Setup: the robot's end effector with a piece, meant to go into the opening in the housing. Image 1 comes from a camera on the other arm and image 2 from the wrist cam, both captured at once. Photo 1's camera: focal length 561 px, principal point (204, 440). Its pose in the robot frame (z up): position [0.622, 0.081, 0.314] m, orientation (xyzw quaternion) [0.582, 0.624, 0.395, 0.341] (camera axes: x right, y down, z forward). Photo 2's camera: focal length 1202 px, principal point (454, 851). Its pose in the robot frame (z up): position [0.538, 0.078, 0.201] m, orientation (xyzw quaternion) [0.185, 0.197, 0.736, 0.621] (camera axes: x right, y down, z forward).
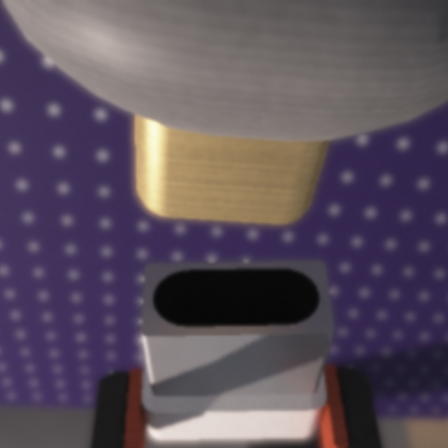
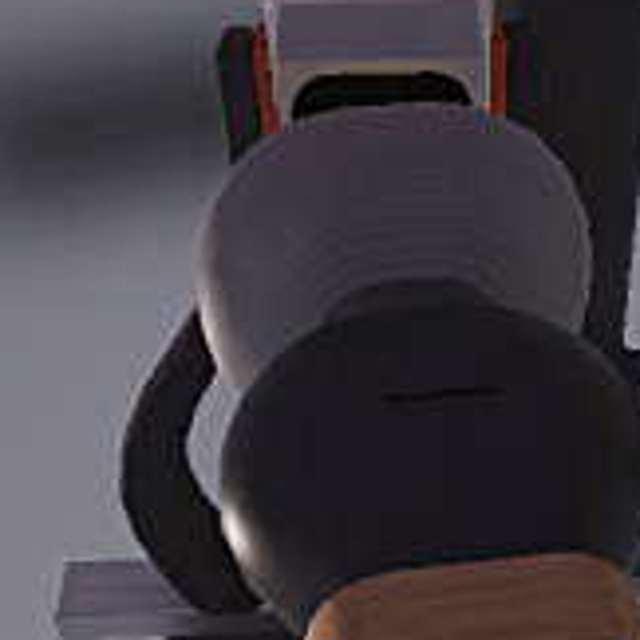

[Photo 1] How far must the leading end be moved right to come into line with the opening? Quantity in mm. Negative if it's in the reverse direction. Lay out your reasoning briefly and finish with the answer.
Leading end at (223, 199), opening at (235, 296)
Gap along the axis ≈ 12.4 mm
Pushed straight in, it lands at (222, 288)
Its miss has a component of 13.4 px left
Scale that way ≈ 8.54 px/mm
Offset = 13.4 / 8.54 = 1.6 mm
So: 1.6

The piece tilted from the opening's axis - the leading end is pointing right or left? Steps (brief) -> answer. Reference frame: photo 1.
Leading end at (223, 199)
10 mm back along its center line: (237, 97)
If it were straight, that would be at (225, 97)
The difference has a component of 12.7 px right
At about 12.13 px/mm, that's 12.7 / 12.13 = 1.0 mm
Its rear end leans asin(1.0 / 10) = 6° that way, so its leading end points left
So: Left

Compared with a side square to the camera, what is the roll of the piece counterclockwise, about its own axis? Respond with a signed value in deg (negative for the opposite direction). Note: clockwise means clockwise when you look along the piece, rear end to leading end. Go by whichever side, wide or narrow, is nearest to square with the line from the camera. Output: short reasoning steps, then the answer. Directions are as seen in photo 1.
Across its leading end, its midline runs from (141, 194) to (304, 205)
Square to the camera, that would run from (142, 187) to (304, 211)
So it's rolled about 7° counterclockwise
So: 7

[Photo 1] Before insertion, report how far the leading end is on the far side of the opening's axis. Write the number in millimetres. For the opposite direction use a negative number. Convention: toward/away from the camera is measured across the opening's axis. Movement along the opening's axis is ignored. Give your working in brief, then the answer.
Photo 1: leading end at (223, 199), opening at (235, 296)
Photo 2: leading end at (369, 167), opening at (382, 116)
Let g be the gap along the axis, d the offset away from photo 1's camera, and s the offset to the right in photo 1
s ≈ -1.6 mm
In photo 1 it looks 9.2 mm out along the axis: 0.67 g + 0.74 d + 0.01 s = 9.2
In photo 2 it looks 4.4 mm out along the axis: 0.44 g - 0.9 d + 0.03 s = 4.4
Solving: g = 12.5 mm, d = 1.2 mm
So: 1.2
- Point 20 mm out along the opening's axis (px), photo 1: (242, 134)
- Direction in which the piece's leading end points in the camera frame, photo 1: [-0.08, 0.46, 0.88]
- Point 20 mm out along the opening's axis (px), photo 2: (386, 222)
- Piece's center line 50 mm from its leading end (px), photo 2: (444, 510)
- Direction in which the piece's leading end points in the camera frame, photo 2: [-0.15, -0.84, 0.52]
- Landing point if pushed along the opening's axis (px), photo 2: (367, 104)

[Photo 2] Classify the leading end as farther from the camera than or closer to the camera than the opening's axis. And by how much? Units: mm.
Closer, 1.3 mm

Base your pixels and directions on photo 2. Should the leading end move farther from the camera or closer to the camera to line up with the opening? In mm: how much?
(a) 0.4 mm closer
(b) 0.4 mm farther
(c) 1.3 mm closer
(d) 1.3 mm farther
d
